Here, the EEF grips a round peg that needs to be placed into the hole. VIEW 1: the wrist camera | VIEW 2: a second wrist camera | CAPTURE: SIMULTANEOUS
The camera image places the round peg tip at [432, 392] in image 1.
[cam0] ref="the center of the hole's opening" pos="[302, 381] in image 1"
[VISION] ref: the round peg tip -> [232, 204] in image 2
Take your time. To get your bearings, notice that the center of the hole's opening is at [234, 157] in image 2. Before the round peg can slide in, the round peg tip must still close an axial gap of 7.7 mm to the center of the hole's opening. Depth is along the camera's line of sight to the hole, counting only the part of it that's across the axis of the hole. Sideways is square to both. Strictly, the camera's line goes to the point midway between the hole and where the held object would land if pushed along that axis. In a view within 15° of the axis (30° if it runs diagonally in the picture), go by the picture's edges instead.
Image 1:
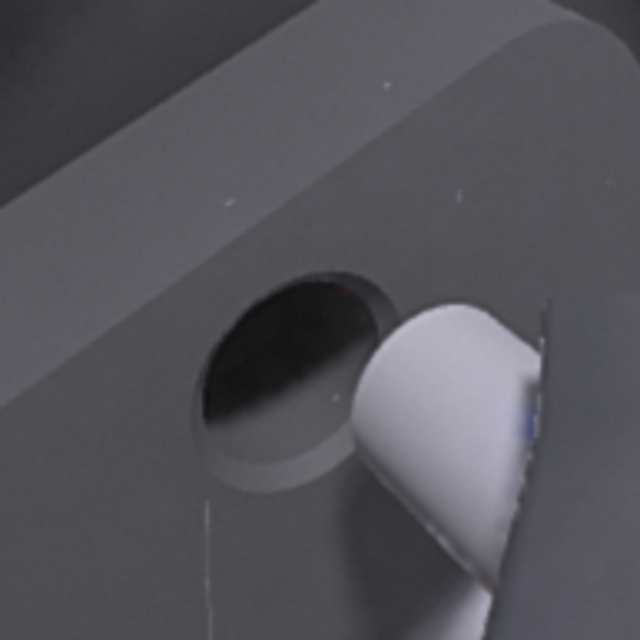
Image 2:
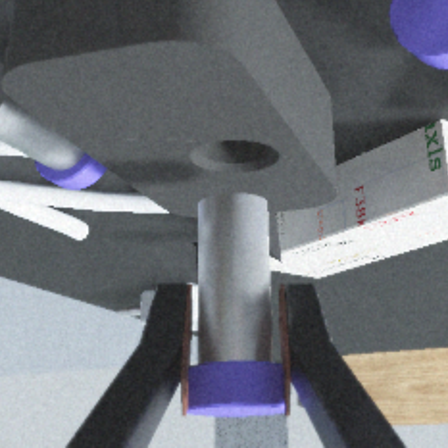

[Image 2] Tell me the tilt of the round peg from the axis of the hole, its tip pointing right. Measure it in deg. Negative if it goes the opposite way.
-1
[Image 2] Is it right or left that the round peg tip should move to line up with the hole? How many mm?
0 mm
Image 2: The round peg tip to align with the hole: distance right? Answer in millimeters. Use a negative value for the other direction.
0
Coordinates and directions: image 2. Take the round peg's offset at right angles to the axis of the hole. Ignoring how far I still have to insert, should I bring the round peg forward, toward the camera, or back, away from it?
I should bring it forward.
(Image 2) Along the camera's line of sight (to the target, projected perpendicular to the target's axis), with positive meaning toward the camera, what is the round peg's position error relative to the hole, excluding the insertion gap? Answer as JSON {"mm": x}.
{"mm": -8}
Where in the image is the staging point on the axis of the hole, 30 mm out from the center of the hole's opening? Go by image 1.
[505, 597]
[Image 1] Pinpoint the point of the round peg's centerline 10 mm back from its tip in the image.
[500, 453]
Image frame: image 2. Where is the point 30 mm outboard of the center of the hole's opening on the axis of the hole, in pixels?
[234, 304]
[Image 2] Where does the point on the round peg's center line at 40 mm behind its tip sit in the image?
[236, 410]
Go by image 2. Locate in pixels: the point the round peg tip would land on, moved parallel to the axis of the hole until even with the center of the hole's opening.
[232, 169]
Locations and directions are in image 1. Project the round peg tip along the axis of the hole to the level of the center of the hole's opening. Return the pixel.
[386, 349]
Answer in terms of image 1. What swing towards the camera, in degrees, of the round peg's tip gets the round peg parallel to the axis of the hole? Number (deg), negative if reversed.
+1
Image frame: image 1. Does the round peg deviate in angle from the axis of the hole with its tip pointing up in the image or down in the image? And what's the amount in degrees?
Down, 1°
